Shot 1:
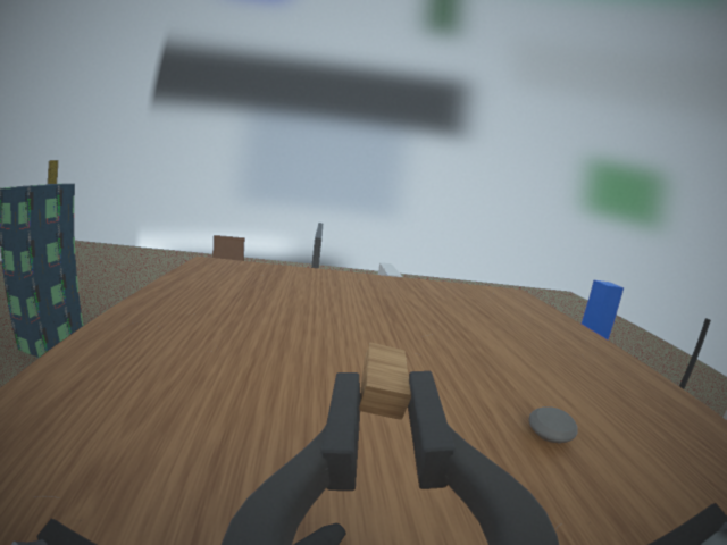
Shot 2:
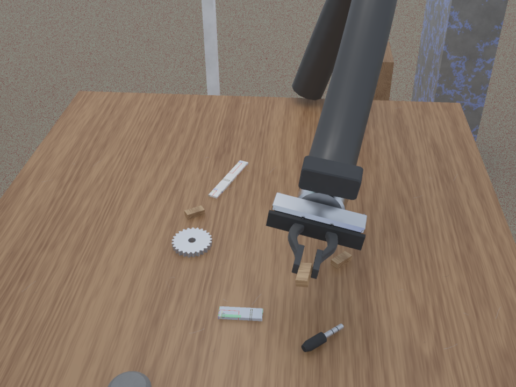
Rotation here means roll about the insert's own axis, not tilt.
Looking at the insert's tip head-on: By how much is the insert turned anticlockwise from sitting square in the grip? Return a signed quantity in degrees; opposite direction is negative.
15
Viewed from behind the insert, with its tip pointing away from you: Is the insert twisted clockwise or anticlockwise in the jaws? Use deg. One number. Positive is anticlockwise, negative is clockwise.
-15
